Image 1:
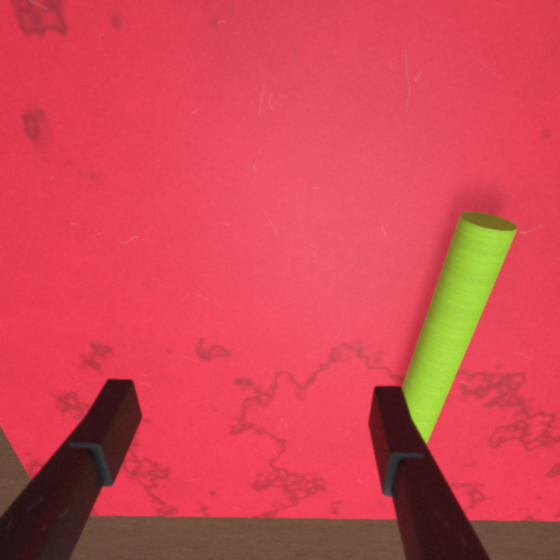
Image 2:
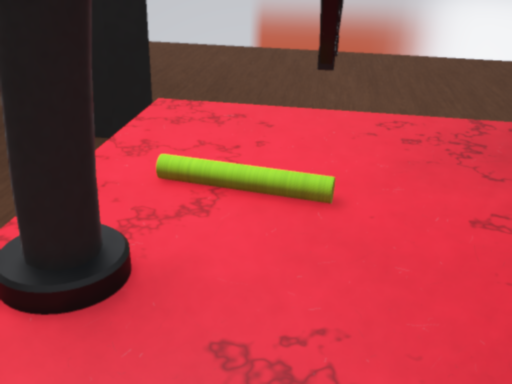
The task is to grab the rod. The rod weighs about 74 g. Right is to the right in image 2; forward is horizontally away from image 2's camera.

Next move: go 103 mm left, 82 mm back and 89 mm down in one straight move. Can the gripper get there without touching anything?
Yes
